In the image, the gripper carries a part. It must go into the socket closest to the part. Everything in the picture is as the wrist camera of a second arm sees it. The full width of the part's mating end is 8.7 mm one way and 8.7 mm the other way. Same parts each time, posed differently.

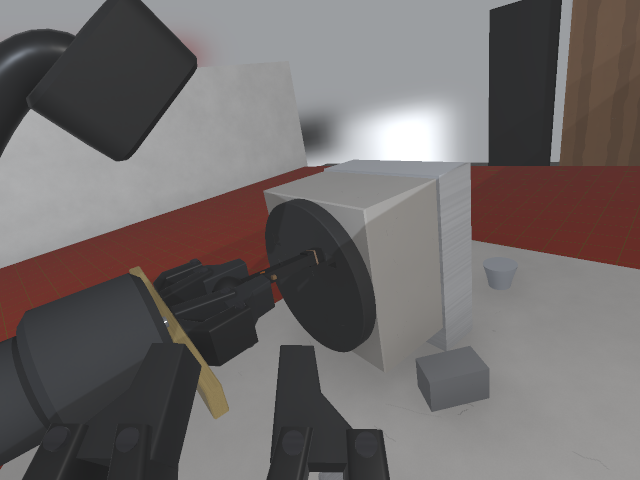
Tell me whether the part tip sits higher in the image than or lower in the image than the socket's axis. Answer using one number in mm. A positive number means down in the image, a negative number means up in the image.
-7.2
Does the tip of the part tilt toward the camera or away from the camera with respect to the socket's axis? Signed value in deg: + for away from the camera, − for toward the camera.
1
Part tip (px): [319, 254]
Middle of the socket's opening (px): [331, 260]

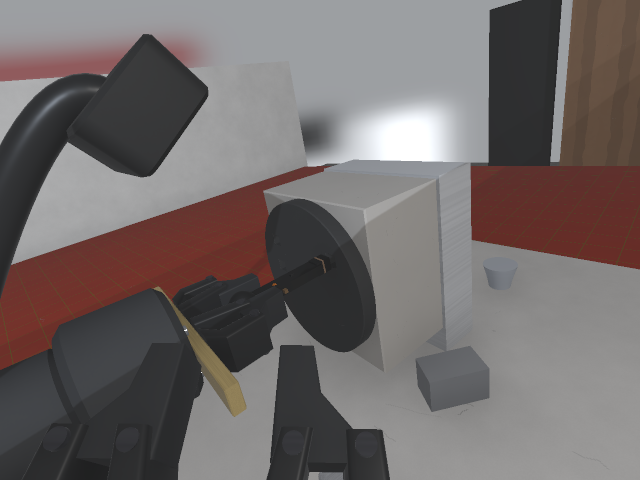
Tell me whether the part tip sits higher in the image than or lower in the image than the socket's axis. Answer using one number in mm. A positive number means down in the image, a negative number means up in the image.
-0.9
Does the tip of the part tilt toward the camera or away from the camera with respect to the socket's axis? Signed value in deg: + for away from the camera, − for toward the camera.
-2
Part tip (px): [326, 261]
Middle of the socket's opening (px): [331, 260]

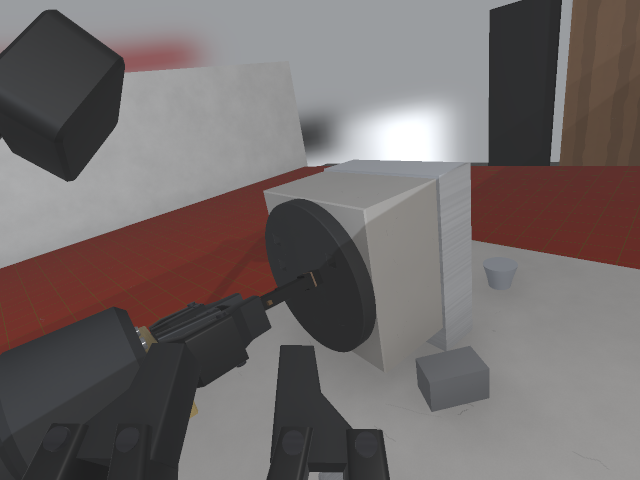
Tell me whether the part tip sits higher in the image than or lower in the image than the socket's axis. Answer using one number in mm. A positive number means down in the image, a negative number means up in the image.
4.5
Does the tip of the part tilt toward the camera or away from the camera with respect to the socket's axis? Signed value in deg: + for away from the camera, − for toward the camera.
1
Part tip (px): [317, 276]
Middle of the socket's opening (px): [331, 260]

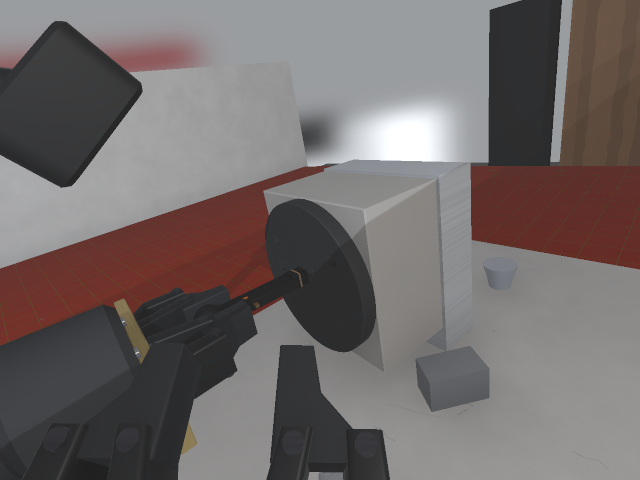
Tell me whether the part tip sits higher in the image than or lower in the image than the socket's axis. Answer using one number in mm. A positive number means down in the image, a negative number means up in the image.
0.0
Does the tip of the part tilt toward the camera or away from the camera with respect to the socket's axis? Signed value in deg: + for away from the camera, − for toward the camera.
0
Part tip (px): [303, 274]
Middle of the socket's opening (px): [331, 260]
